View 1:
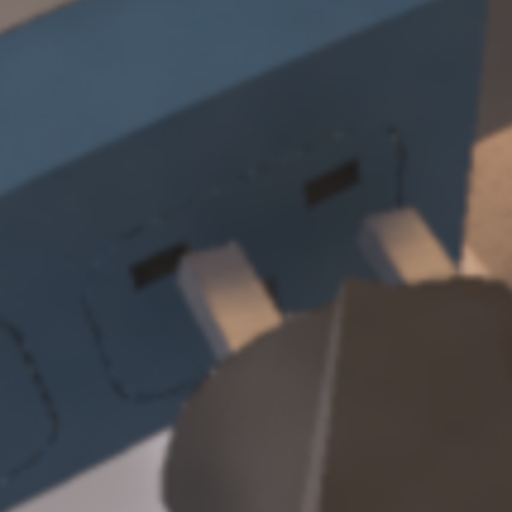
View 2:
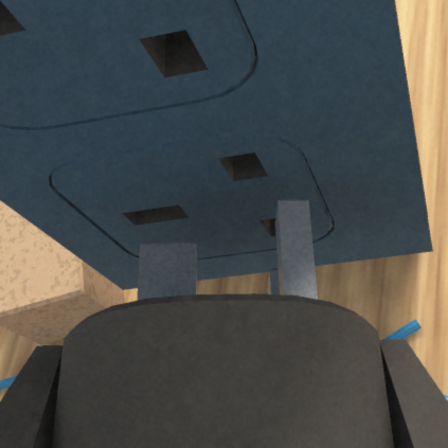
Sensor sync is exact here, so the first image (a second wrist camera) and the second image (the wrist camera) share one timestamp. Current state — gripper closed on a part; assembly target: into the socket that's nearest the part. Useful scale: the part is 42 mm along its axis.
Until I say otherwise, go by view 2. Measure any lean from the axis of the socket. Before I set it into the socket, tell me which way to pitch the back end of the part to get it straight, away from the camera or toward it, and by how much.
Away from the camera by 4°
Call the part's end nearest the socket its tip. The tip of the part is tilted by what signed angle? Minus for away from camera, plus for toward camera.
-4°
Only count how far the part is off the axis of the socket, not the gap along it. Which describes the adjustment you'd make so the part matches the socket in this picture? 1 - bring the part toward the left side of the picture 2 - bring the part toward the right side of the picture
1
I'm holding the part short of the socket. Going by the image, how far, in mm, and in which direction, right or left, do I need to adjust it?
2.6 mm, left
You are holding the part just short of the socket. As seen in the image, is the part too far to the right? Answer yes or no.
Yes
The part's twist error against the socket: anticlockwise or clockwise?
The twist error is clockwise.
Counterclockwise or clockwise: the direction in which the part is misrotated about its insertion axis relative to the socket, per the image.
clockwise
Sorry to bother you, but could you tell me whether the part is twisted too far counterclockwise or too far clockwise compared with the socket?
Clockwise
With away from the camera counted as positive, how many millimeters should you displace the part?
0.8 mm
